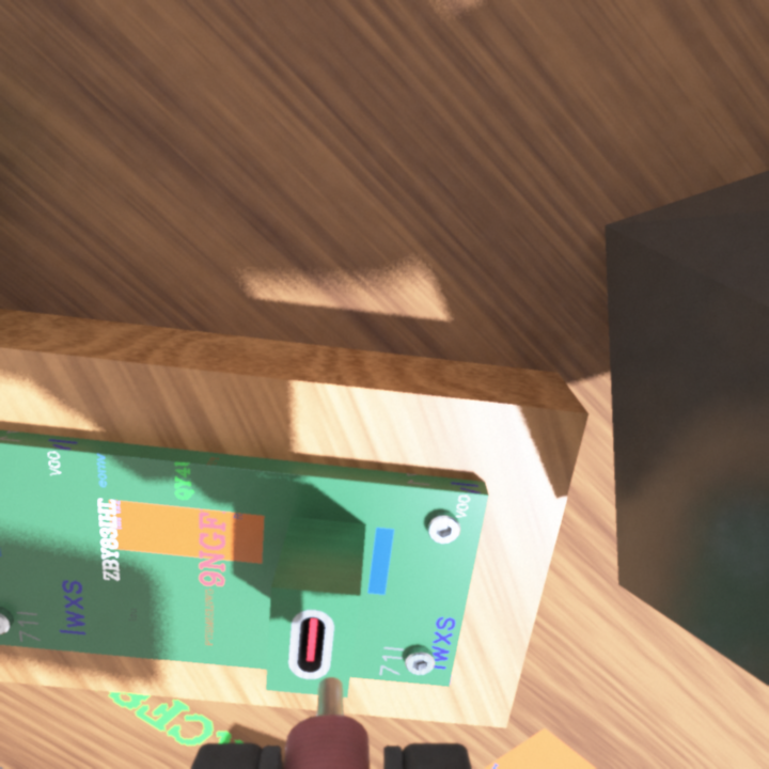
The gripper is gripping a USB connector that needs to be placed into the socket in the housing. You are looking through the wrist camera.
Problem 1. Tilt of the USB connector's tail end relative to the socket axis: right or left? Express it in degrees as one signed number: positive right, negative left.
3.9
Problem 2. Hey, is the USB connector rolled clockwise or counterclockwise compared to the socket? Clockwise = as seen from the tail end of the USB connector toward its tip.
Counterclockwise
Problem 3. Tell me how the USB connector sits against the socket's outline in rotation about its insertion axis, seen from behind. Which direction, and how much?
Counterclockwise, 6.7 degrees
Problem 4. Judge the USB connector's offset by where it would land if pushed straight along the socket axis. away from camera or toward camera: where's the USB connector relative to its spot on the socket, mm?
toward camera, 3.1 mm
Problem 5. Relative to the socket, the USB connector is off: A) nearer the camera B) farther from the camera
A
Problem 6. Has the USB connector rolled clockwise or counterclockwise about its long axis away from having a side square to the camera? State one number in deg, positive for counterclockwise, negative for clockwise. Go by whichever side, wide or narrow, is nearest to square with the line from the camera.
3.3
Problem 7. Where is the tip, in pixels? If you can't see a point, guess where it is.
[331, 706]
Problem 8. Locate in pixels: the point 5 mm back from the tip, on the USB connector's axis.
[330, 751]
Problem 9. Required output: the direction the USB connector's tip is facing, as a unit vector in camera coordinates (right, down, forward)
[-0.07, -0.32, 0.94]
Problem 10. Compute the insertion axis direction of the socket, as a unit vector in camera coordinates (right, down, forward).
[0.01, -0.36, 0.93]
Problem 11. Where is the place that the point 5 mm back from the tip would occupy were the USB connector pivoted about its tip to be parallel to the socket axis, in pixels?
[326, 752]
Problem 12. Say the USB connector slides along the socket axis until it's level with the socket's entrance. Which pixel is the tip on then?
[340, 628]
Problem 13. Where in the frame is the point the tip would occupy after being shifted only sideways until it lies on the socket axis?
[297, 724]
